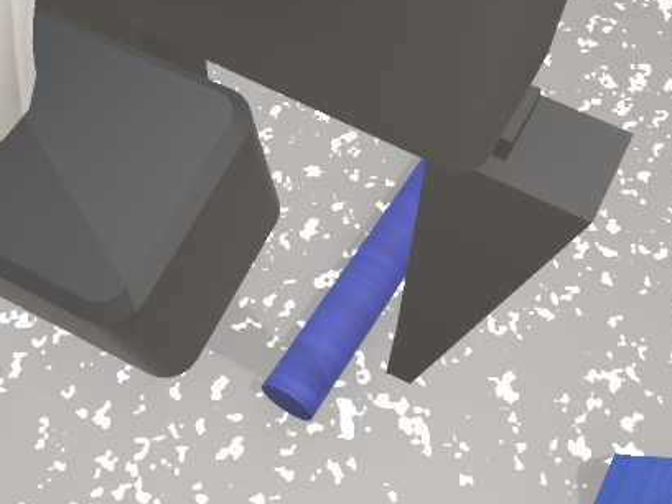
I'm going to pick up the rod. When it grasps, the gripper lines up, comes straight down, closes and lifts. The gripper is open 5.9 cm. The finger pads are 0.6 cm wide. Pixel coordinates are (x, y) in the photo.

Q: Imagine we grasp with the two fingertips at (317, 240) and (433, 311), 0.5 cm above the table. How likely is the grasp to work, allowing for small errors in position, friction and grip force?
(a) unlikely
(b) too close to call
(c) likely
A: c
